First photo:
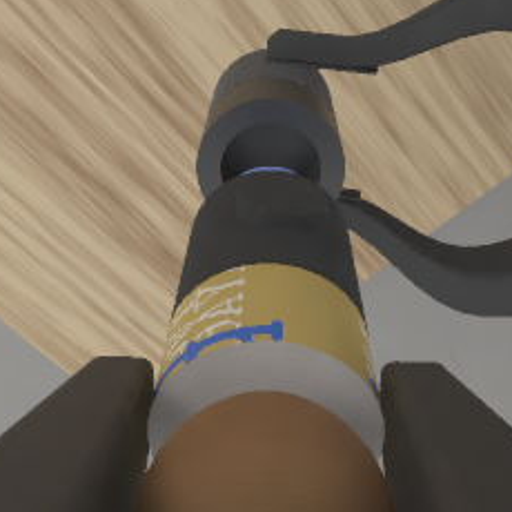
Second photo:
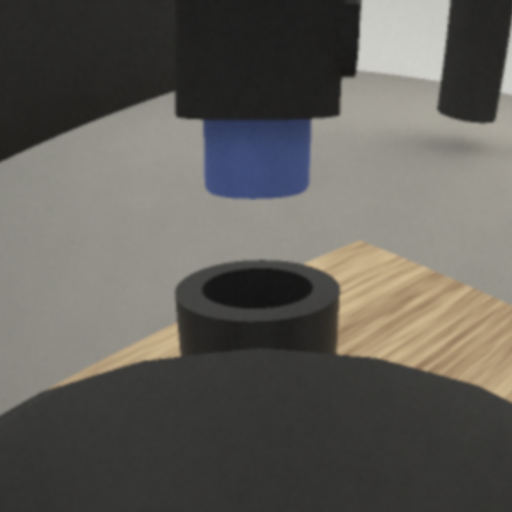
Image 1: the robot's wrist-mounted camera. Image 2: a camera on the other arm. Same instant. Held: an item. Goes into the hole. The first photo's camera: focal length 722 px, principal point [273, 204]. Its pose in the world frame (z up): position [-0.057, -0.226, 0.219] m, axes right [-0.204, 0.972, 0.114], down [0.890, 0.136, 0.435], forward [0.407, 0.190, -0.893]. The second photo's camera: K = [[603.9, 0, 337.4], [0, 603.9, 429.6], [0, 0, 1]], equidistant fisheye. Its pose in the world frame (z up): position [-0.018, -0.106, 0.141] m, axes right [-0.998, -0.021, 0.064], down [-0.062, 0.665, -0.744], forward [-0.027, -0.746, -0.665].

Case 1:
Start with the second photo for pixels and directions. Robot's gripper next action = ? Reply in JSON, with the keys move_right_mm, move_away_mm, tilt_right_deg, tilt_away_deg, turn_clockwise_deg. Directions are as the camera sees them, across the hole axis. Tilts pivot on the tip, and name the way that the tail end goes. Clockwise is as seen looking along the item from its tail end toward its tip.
{"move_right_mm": 0.0, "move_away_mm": 0.0, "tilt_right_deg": 0, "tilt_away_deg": 0, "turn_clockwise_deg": 0}
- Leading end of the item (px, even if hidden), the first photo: [270, 210]
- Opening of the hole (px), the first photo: [270, 170]
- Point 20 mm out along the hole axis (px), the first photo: [269, 215]
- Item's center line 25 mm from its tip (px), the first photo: [268, 287]
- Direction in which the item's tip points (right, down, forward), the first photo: [0.00, -0.43, 0.90]
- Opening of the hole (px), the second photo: [257, 286]
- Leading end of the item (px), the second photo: [257, 188]
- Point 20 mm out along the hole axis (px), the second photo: [257, 176]
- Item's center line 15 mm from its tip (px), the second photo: [257, 99]
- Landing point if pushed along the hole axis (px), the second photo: [257, 286]
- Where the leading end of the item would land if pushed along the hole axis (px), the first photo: [270, 170]
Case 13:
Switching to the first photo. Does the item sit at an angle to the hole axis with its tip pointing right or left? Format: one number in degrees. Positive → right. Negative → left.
0
